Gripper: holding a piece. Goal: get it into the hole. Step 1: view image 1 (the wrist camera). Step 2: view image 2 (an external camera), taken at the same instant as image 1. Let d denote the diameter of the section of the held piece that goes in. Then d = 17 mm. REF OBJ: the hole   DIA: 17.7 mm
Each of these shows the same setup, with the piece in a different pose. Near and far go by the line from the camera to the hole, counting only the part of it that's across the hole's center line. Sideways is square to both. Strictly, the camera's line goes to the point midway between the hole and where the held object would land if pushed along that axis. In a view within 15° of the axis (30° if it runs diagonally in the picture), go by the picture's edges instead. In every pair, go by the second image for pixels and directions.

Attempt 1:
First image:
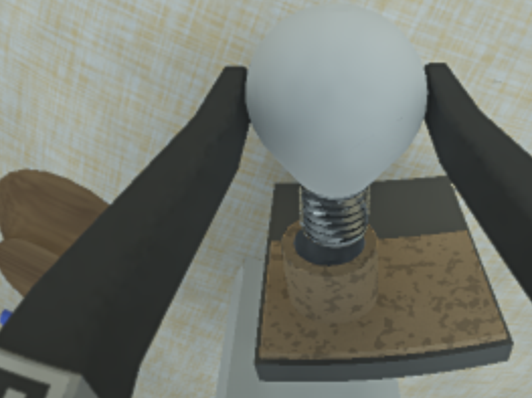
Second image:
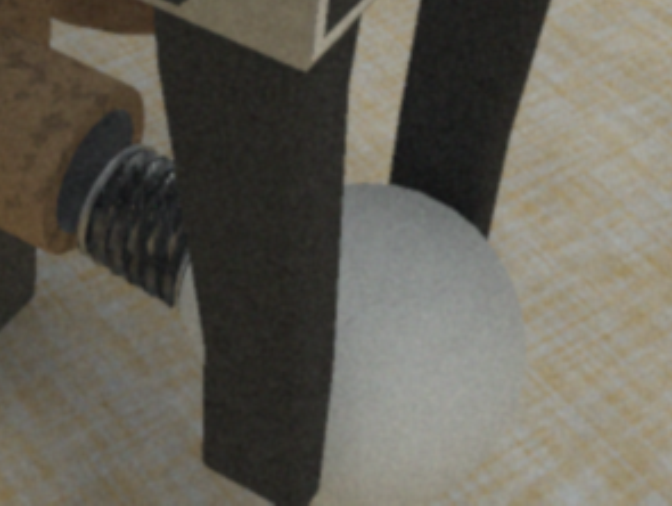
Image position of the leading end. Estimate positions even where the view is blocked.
(112, 198)
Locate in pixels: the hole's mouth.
(95, 171)

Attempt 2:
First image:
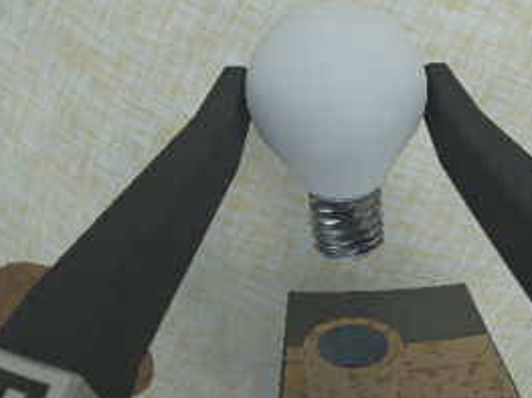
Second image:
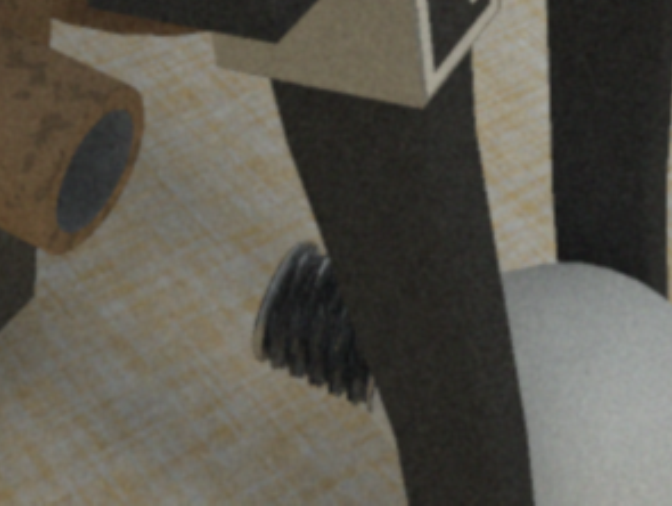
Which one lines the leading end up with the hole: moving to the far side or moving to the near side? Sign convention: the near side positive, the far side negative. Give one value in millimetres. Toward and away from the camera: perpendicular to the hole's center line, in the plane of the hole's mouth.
4.4
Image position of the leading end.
(279, 298)
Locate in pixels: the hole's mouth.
(95, 171)
